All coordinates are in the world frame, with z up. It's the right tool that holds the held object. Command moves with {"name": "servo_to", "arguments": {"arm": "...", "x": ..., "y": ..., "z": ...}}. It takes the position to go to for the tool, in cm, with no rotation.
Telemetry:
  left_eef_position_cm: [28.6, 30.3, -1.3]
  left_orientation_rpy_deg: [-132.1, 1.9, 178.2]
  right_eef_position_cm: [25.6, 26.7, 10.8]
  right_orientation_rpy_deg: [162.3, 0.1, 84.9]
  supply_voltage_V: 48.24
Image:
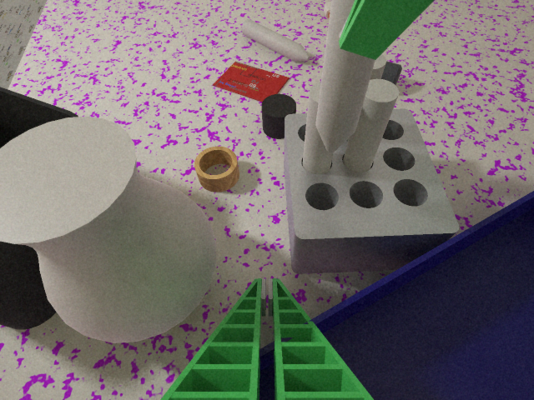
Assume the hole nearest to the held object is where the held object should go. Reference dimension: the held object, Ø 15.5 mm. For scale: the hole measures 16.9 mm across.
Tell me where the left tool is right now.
[28.6, 30.3, -1.3]
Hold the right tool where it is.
{"name": "servo_to", "arguments": {"arm": "right", "x": 25.6, "y": 26.7, "z": 10.8}}
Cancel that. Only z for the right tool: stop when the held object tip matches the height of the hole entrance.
{"name": "servo_to", "arguments": {"arm": "right", "x": 25.6, "y": 26.7, "z": 7.4}}
